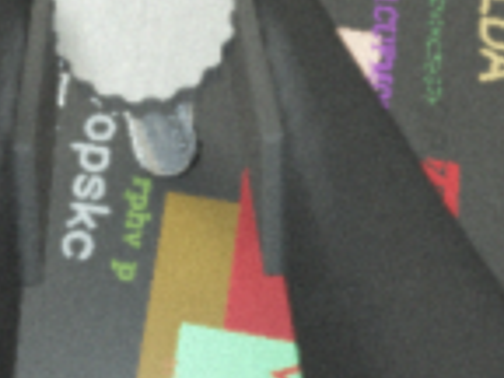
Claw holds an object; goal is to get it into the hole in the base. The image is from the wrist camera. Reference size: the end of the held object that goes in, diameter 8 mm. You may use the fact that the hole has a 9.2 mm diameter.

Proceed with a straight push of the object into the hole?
No. Tilt the object's tail end 3° right, pivoting on its lower end. Then slide it straight in.
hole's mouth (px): [167, 145]
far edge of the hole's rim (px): [168, 112]
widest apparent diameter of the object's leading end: 58 px
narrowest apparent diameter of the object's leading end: 56 px
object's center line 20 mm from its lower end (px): [156, 96]
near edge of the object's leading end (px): [165, 176]
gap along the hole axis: 0 mm
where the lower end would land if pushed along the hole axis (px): [165, 148]
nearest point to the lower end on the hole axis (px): [167, 144]
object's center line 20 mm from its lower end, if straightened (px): [165, 95]
